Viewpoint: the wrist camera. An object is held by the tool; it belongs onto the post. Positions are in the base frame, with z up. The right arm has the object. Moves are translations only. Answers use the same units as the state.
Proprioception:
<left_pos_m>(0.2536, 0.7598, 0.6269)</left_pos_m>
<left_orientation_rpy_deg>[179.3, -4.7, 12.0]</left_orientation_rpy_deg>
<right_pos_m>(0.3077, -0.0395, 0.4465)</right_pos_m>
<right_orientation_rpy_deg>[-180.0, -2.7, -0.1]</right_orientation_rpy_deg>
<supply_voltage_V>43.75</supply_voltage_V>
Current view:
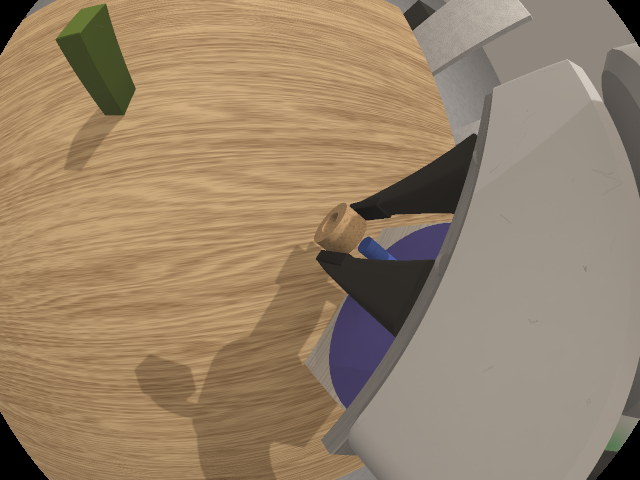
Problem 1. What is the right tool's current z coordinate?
0.4465
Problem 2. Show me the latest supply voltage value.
43.75 V
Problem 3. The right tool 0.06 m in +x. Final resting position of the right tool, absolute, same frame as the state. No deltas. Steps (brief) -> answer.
Now at (0.3077, -0.0395, 0.4465)
Move by (0.0600, 0.0000, 0.0000)
x: 0.3077 + 0.0600 = 0.3677
y: -0.0395 + 0.0000 = -0.0395
z: 0.4465 + 0.0000 = 0.4465
So: (0.3677, -0.0395, 0.4465)
